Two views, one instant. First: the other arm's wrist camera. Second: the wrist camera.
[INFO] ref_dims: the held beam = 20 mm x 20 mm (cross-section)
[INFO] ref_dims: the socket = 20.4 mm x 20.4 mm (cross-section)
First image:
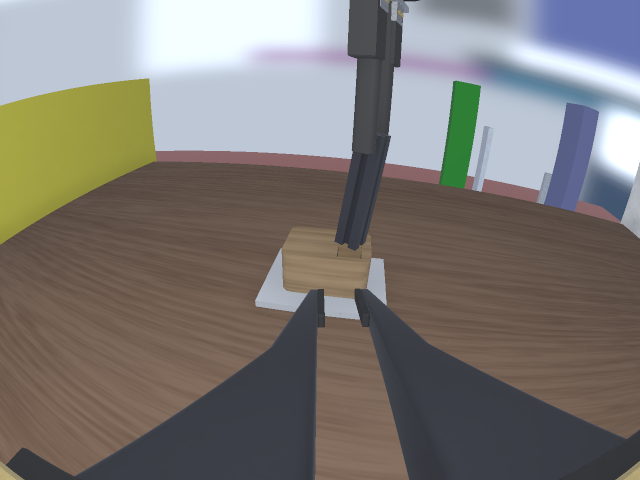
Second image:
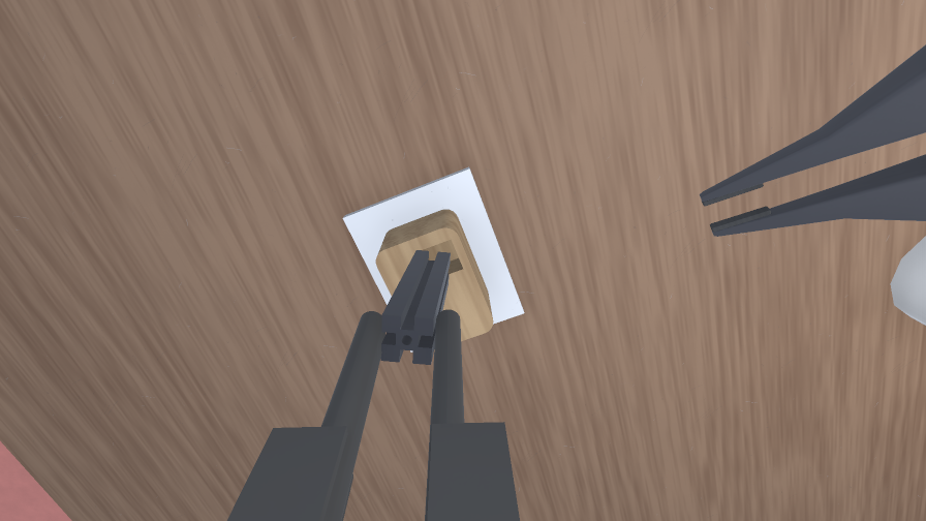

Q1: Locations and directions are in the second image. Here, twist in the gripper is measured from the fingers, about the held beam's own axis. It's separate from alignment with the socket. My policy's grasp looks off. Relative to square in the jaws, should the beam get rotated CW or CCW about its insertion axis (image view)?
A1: CCW
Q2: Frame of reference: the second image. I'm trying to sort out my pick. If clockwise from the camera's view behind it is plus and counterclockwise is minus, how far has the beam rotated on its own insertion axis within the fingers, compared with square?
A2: 5°
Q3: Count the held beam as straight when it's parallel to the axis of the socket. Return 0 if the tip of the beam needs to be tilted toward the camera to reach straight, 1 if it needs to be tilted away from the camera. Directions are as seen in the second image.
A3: 0
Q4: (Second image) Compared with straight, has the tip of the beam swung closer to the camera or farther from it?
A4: farther
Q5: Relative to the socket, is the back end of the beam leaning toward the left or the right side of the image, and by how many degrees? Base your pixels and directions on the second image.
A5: Toward the left side, 4 degrees
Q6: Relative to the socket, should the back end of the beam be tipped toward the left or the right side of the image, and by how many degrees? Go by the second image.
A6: Toward the right side, 4 degrees
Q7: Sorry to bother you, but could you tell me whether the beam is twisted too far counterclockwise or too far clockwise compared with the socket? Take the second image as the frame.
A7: Clockwise
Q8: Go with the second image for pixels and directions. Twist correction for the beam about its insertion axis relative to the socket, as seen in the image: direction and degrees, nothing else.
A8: counterclockwise 25°
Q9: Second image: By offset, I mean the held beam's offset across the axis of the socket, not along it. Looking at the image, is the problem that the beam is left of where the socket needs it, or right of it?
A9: It's left of it.
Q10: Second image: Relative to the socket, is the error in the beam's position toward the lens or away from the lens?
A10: Away from the lens
